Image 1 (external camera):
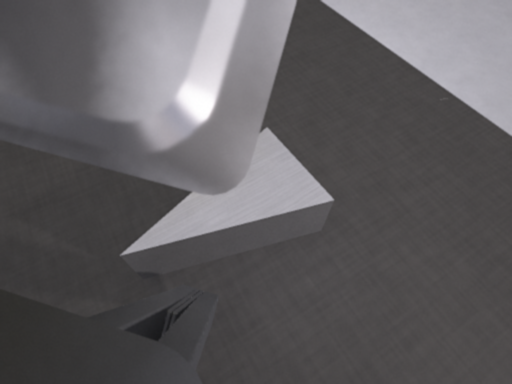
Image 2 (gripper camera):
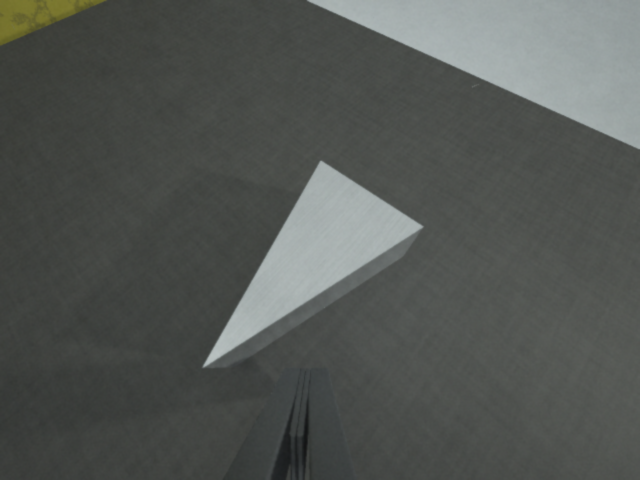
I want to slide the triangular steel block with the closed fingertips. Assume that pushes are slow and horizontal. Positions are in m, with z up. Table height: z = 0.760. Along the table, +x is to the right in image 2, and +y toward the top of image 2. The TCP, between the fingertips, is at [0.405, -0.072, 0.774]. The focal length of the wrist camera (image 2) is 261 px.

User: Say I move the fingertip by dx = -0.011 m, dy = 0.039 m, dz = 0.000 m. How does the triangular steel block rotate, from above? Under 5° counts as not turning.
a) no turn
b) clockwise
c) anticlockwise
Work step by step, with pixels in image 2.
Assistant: The push goes from [306, 385] to [286, 298].
In image 2, it goes mostly up.
The center of mass is at [323, 254].
The push's line passes left of the center of mass.
Pushing up, left of the center of mass, turns it clockwise.
Answer: b

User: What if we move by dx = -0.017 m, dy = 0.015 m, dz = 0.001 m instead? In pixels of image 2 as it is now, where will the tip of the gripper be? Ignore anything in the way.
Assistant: [270, 349]

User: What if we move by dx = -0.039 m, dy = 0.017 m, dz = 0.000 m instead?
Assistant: [225, 343]

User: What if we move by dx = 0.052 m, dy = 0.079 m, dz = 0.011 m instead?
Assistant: [405, 216]

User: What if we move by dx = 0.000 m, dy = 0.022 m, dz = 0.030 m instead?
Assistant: [301, 323]
